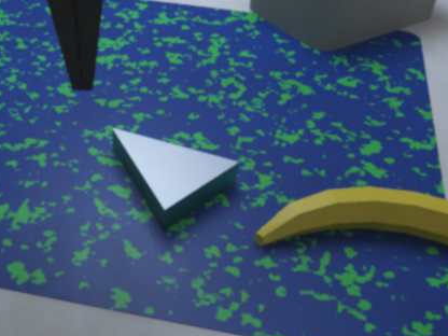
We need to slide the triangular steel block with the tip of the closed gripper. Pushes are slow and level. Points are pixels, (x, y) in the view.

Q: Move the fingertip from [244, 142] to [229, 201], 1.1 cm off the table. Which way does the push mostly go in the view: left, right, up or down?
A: down

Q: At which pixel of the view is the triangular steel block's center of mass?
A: [170, 175]

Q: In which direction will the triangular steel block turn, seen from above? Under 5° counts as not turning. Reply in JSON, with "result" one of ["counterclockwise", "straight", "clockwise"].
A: {"result": "clockwise"}
